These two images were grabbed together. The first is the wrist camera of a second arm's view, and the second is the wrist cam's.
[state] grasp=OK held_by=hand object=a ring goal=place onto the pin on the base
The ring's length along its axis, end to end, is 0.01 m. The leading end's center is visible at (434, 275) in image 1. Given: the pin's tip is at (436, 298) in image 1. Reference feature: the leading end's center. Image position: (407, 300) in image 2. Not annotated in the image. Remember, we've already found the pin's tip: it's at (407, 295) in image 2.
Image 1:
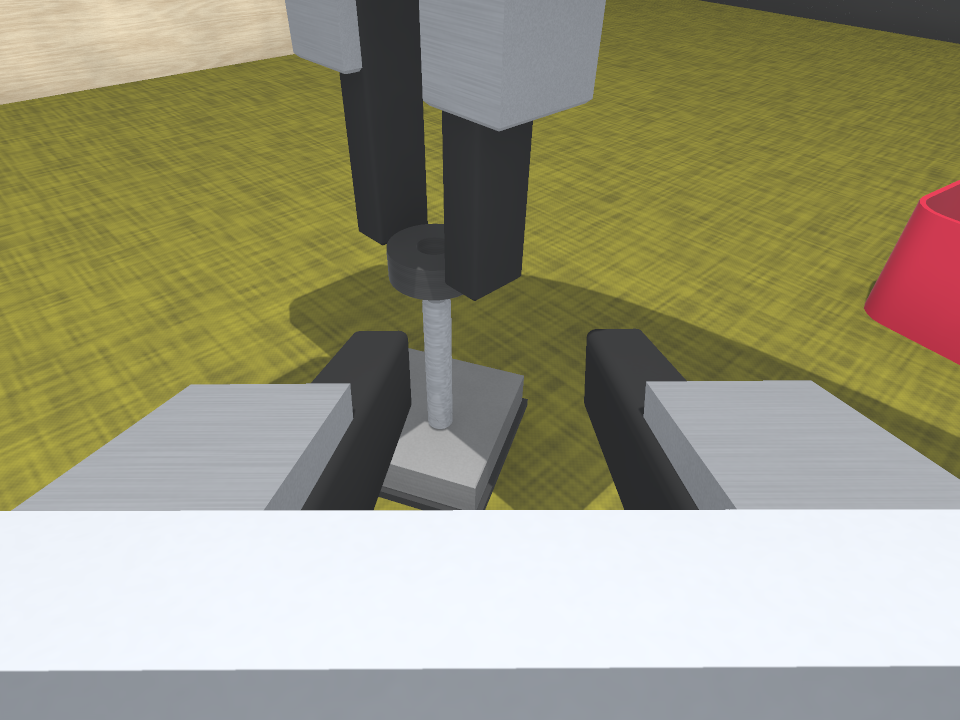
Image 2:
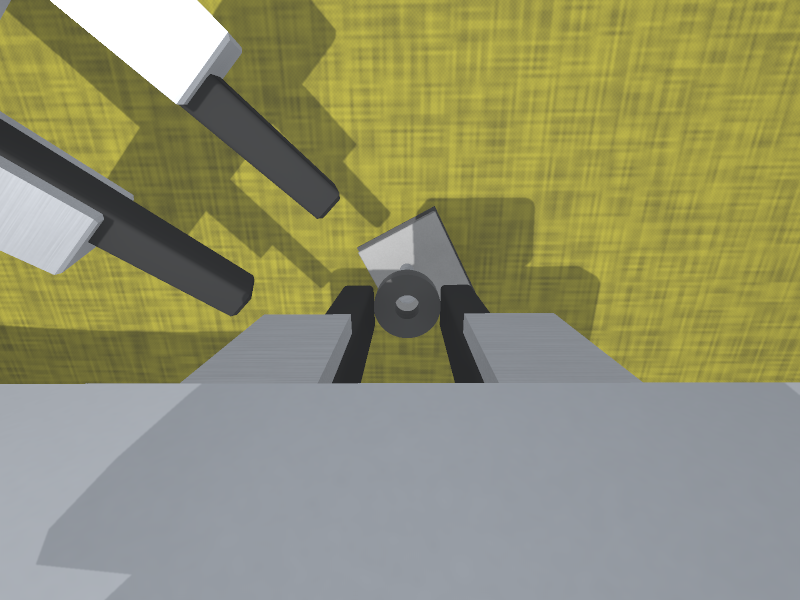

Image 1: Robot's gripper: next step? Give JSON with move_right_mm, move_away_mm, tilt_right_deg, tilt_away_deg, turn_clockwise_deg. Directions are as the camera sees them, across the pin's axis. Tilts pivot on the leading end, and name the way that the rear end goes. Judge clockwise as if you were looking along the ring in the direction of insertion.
{"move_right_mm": 0.2, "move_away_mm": 0.2, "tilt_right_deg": 0, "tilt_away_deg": 0, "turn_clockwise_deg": 0}
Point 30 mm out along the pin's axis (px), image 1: (433, 206)
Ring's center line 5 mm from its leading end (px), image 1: (434, 260)
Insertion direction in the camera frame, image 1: [-0.02, 0.77, 0.64]
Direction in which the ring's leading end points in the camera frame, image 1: [-0.02, 0.77, 0.64]
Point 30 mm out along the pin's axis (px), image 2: (407, 318)
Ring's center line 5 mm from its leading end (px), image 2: (407, 303)
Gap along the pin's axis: 8 mm
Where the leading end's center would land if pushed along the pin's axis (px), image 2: (407, 294)
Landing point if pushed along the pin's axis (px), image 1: (435, 298)
